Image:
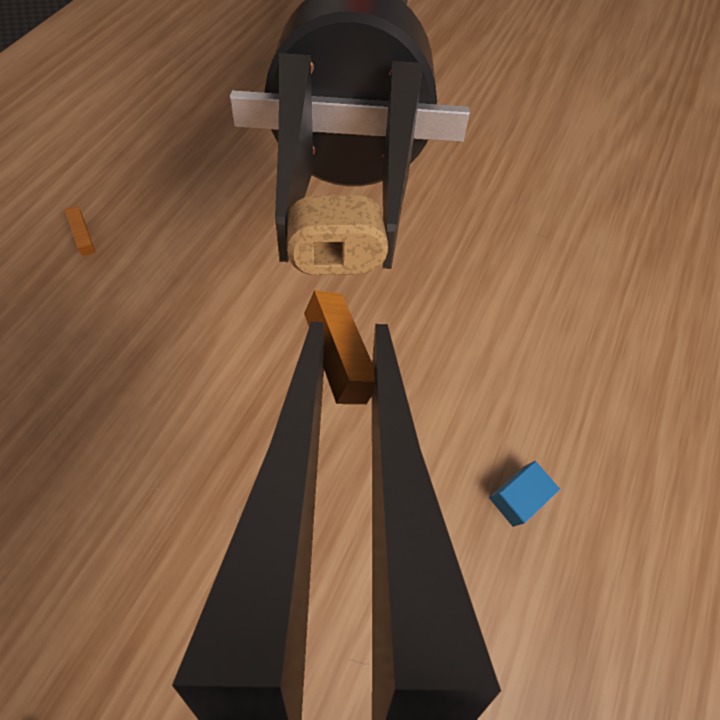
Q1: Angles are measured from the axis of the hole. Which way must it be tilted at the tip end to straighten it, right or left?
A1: right
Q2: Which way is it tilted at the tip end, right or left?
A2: left
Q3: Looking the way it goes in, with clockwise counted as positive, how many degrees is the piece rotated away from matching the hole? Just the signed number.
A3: +22
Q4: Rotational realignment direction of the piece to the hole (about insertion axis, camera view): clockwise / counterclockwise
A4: counterclockwise
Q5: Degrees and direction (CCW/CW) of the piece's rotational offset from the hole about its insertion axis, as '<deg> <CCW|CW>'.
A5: 22 CW
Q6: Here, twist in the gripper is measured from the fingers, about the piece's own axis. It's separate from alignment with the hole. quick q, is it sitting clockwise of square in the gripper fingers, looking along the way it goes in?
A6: yes
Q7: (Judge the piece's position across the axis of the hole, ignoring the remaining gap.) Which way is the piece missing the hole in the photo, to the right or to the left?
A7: It's missing it to the left.
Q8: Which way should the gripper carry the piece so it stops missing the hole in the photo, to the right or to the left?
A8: It should carry it to the right.
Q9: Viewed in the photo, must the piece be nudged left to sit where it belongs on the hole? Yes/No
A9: No
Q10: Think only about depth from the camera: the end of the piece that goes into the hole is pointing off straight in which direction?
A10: Away from the camera
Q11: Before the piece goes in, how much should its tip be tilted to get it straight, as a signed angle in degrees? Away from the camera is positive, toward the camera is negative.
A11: -2°
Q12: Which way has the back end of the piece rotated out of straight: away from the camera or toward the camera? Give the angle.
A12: Toward the camera, 2°
